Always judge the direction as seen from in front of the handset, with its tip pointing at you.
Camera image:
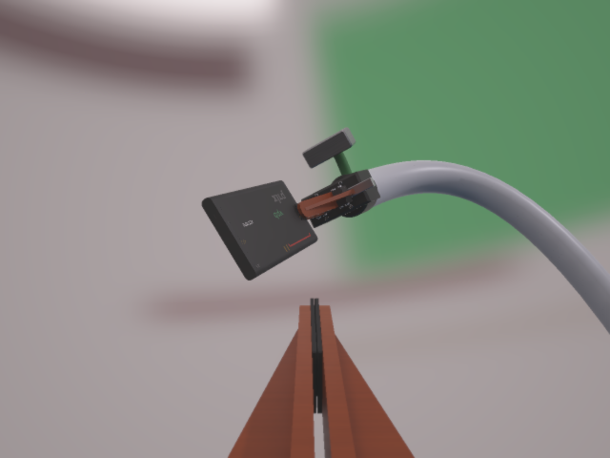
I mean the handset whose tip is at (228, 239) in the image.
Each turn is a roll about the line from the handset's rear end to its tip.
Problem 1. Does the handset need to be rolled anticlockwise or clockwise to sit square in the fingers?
clockwise
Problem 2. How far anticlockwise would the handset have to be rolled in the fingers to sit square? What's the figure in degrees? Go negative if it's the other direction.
-6.7
